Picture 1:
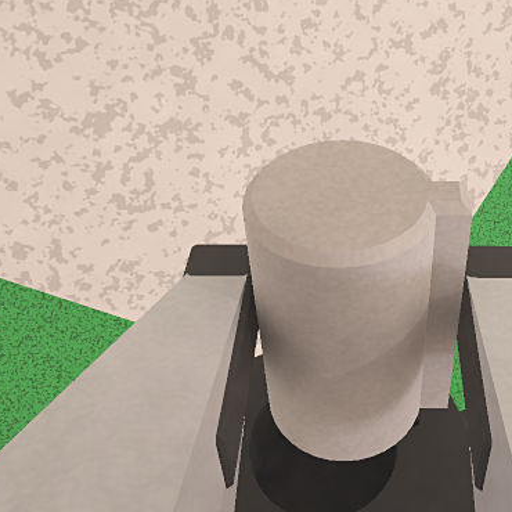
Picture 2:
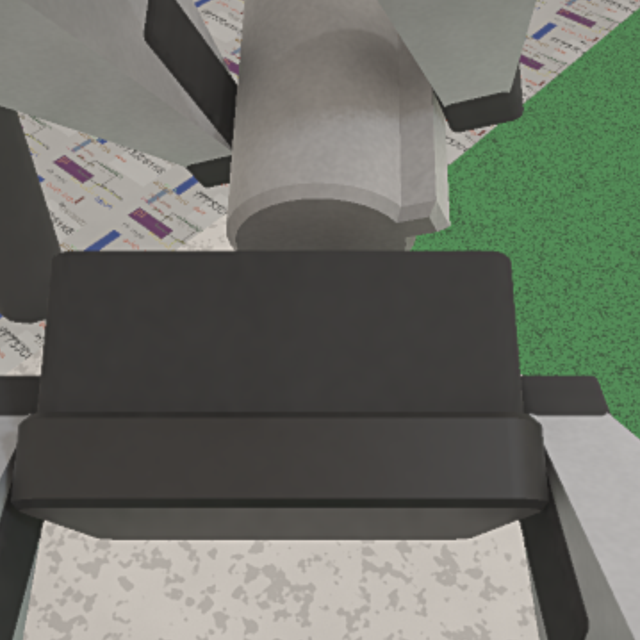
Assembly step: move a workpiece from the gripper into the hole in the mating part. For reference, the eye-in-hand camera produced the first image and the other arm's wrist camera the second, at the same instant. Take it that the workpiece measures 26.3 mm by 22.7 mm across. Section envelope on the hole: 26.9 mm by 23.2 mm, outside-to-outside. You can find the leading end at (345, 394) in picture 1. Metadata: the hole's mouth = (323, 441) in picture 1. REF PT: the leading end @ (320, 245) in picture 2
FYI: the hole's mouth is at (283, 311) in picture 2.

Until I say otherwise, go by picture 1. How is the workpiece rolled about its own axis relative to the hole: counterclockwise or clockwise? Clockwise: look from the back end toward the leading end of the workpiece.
Clockwise

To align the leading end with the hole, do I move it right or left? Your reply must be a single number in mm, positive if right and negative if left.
-3.5

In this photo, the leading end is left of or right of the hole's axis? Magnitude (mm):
Right, 3.5 mm

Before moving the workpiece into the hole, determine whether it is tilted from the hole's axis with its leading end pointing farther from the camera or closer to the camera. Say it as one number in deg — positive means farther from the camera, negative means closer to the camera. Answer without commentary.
-8

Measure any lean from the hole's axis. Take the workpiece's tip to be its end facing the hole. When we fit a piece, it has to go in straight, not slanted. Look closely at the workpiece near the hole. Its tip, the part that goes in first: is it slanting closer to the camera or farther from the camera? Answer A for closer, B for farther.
A

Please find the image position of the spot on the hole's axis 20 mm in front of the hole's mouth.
(320, 378)

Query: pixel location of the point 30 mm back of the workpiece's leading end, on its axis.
(341, 249)

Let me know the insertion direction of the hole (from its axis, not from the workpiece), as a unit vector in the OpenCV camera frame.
[-0.01, 0.70, 0.71]

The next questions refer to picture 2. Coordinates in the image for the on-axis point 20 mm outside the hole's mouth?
(283, 154)

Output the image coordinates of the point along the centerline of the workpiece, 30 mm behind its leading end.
(325, 49)

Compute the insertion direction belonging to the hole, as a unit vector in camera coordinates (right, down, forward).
[0.00, 0.95, -0.31]

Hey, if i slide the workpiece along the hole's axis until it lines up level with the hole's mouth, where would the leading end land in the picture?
(321, 315)

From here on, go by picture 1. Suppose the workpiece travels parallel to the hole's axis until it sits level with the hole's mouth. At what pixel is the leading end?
(345, 421)

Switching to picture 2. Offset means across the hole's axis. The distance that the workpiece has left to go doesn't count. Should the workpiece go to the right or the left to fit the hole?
It should go to the left.
